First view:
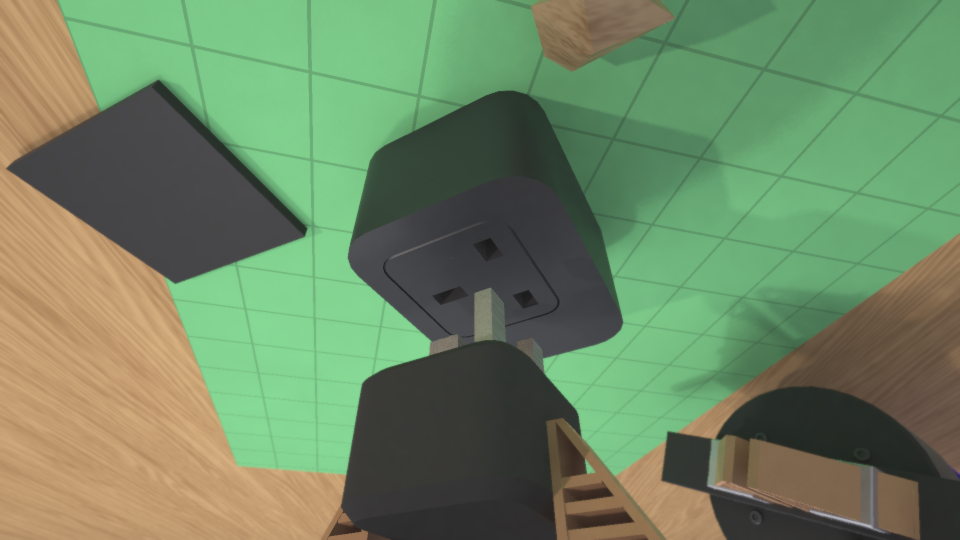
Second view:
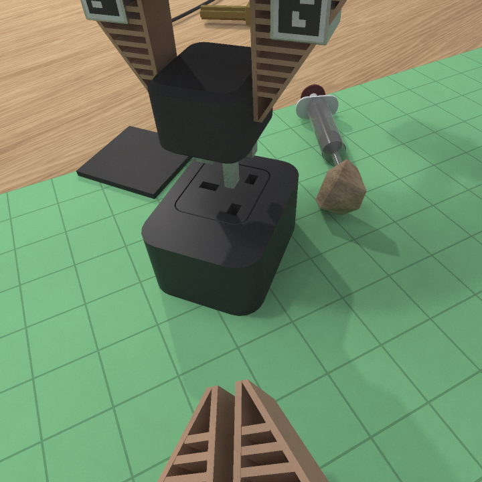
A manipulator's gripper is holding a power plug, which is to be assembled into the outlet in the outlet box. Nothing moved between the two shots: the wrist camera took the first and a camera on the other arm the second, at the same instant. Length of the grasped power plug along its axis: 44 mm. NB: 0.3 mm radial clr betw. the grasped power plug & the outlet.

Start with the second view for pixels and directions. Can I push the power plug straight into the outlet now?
Yes. It's lined up and straight, so push it straight in.
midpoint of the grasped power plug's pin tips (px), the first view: [475, 332]
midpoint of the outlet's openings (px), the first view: [475, 287]
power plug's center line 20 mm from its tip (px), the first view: [474, 411]
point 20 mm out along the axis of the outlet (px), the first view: [475, 354]
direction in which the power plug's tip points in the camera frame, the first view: [0.00, -0.76, 0.65]
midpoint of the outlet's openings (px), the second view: [223, 189]
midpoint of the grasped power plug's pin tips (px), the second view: [221, 164]
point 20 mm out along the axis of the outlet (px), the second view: [220, 153]
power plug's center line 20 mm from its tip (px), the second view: [217, 123]
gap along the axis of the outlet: 1.4 cm
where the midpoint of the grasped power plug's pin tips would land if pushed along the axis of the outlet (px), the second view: [224, 189]
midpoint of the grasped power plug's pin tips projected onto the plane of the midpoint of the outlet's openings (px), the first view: [475, 286]
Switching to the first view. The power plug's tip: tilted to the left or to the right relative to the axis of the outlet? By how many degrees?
0°
